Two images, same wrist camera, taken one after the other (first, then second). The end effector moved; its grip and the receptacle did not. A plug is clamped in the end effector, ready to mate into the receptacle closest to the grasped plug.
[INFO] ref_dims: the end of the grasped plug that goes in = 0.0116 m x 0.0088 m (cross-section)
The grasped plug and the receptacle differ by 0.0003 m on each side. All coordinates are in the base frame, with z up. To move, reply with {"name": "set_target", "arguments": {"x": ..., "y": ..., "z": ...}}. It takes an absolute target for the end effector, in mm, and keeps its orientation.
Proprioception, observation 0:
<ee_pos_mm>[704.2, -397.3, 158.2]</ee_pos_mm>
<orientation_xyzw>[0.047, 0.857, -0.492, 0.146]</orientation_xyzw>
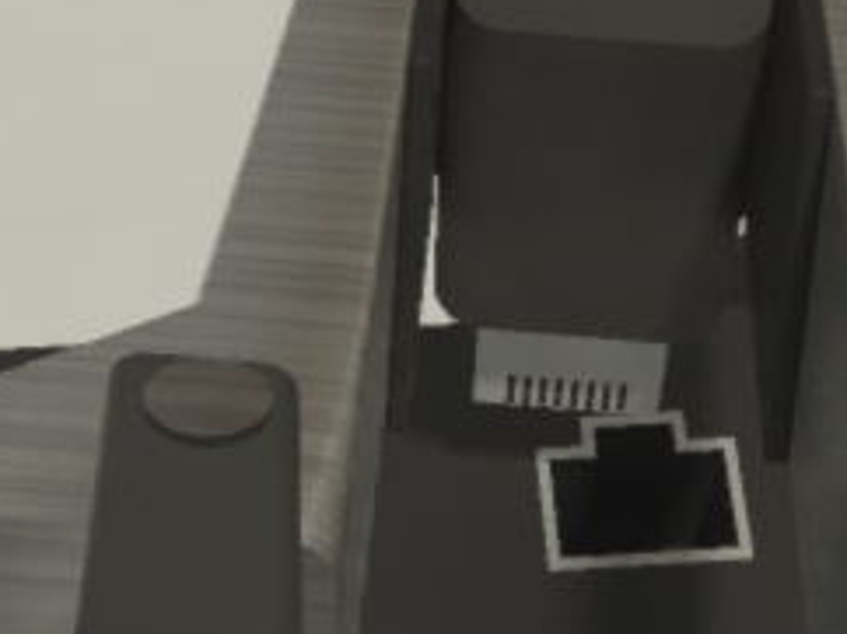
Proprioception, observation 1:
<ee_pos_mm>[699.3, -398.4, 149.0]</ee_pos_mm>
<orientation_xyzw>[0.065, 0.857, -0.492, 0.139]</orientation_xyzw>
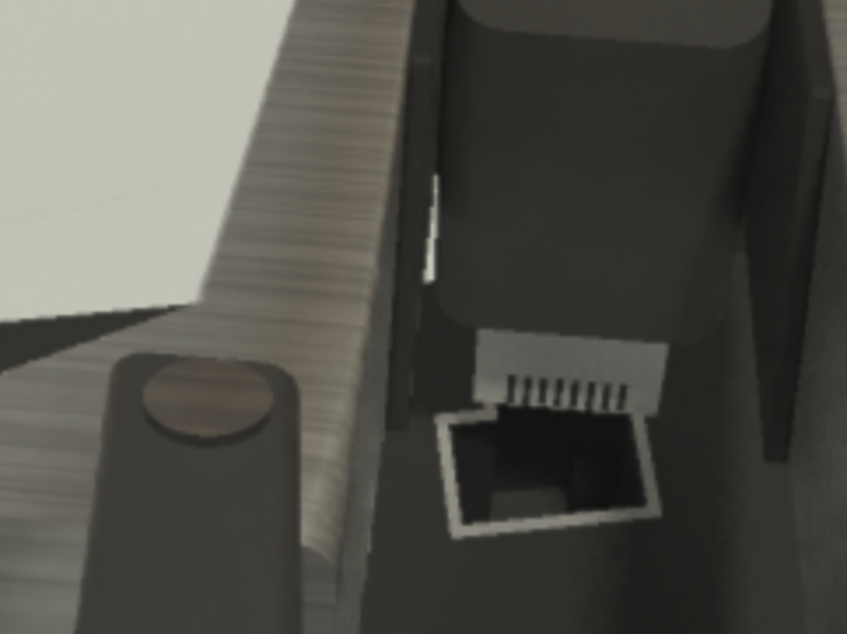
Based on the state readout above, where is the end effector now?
[699.3, -398.4, 149.0]
